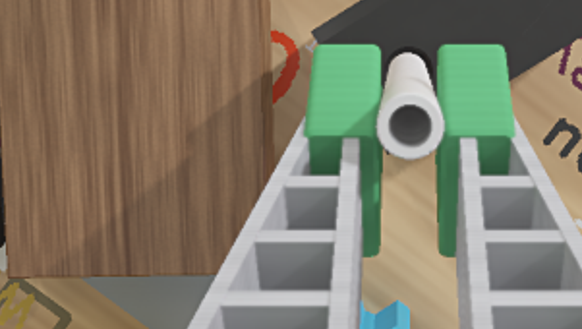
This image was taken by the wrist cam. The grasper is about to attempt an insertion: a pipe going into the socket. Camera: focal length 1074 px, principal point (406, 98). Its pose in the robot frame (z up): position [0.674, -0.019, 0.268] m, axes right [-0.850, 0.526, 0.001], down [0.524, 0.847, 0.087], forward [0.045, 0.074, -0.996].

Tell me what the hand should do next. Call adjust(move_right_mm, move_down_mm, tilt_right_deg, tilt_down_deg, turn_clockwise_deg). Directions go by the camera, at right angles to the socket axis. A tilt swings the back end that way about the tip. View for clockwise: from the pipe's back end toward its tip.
adjust(0.2, 0.2, 0, 0, 0)
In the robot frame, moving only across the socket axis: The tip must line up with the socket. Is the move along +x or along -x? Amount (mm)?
0 mm
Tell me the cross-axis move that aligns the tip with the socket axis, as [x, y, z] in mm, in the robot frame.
[-0.1, 0.3, 0.0]
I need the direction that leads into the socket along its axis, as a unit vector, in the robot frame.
[0.00, 0.00, -1.00]
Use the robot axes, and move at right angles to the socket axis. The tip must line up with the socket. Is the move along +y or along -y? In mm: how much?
0 mm
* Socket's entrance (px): (408, 70)
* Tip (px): (407, 71)
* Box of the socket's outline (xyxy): [388, 50, 428, 90]
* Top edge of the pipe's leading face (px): (407, 53)
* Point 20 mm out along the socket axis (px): (409, 78)
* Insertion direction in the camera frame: [0.00, -0.09, 1.00]
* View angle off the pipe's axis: 3.6 degrees
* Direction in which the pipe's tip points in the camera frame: [0.00, -0.09, 1.00]
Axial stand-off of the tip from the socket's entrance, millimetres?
Hard to tell from nearly end-on: probably 0 to 8 mm. A look from the side would settle it.
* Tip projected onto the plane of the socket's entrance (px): (407, 69)
